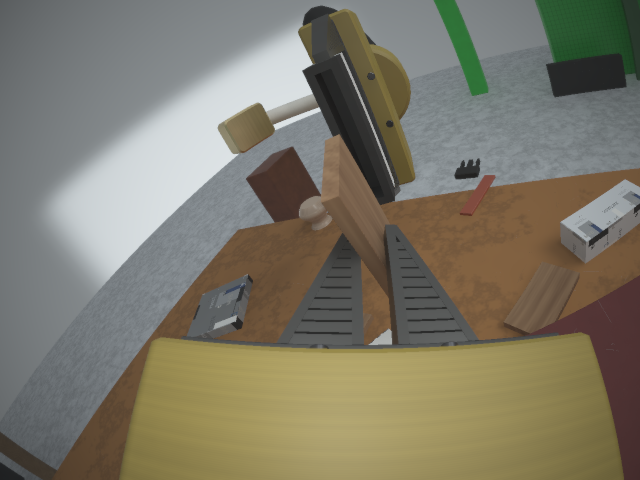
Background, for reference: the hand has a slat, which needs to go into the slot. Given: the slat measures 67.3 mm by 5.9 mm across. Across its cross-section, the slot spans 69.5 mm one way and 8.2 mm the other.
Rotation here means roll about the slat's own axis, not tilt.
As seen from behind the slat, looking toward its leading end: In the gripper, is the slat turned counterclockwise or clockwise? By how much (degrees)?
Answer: Counterclockwise, 27°

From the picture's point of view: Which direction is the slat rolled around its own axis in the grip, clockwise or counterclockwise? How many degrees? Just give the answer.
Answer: Counterclockwise, 27°

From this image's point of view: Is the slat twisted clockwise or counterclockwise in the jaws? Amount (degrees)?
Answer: Counterclockwise, 27°

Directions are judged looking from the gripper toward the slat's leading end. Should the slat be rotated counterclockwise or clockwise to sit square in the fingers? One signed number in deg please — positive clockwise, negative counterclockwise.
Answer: 27

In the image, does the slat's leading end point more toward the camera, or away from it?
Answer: Away
